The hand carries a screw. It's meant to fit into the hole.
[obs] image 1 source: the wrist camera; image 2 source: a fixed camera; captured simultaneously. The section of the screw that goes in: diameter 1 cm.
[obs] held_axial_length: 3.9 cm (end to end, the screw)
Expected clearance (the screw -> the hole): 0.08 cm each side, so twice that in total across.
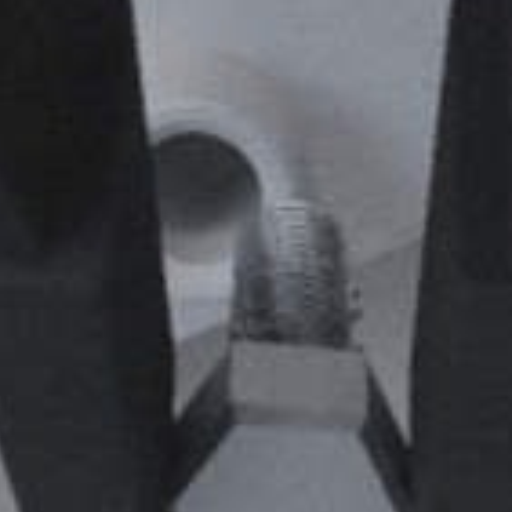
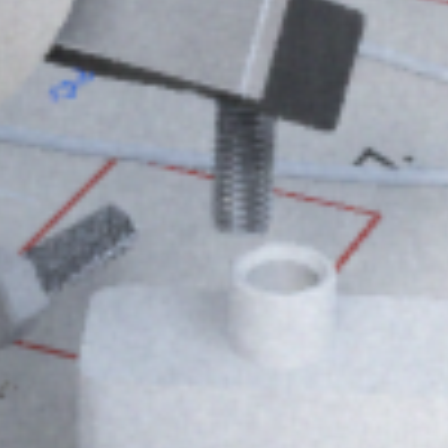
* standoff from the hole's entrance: 5 mm
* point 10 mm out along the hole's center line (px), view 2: (284, 215)
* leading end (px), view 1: (292, 252)
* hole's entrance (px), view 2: (282, 269)
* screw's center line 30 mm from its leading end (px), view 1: (289, 445)
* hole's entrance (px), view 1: (196, 207)

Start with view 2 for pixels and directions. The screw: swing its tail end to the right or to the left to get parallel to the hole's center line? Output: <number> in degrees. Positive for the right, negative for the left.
-0.6
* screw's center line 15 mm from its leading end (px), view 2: (244, 140)
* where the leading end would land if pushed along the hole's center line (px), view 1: (293, 227)
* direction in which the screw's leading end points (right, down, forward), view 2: [-0.07, 0.88, 0.47]

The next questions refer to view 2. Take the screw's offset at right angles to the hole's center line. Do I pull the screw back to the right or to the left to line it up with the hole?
right

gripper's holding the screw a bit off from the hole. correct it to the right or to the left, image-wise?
to the right

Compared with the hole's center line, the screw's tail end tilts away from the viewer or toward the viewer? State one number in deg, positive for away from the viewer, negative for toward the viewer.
3.0
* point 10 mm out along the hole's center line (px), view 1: (188, 255)
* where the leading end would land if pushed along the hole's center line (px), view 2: (241, 252)
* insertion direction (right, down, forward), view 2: [-0.07, 0.86, 0.51]
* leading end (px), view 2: (241, 224)

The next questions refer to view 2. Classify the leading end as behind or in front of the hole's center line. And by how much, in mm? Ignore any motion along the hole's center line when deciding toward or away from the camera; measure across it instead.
behind, 5 mm

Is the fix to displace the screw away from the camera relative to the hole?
No
